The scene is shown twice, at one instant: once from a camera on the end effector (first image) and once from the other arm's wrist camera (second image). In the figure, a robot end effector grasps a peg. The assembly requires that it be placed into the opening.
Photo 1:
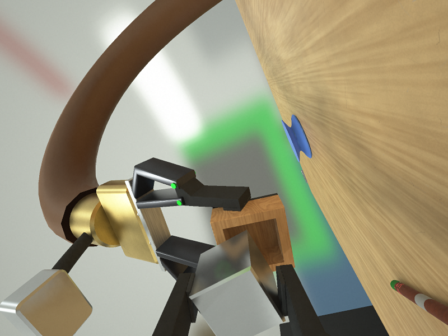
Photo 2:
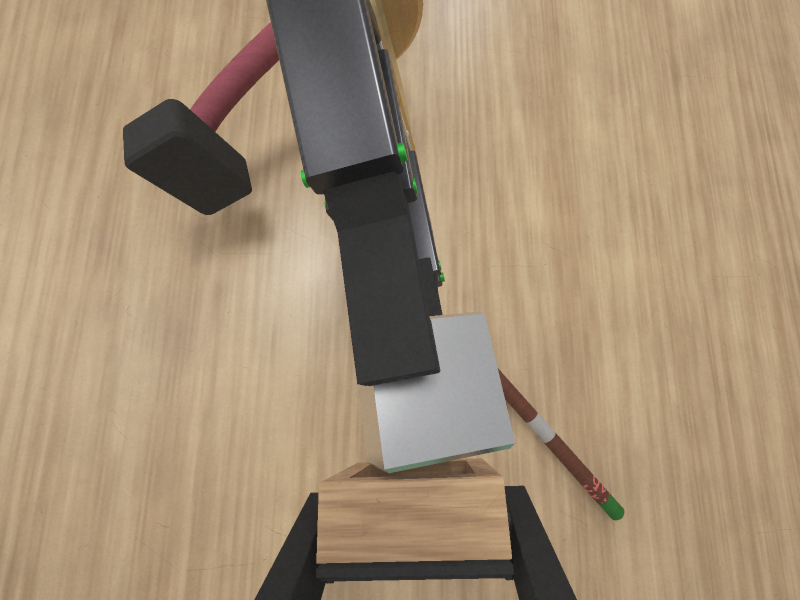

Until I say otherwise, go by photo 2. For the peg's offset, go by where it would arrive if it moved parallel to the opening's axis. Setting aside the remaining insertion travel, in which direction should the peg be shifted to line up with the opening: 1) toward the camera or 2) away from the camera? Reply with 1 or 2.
2
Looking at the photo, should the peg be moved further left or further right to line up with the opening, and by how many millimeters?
Further left, 6 mm
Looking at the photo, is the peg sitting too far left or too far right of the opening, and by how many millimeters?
Too far right, 6 mm
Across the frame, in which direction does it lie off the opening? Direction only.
right
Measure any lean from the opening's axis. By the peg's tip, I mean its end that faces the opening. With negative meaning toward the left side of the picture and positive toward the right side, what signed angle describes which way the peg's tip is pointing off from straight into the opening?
+7°
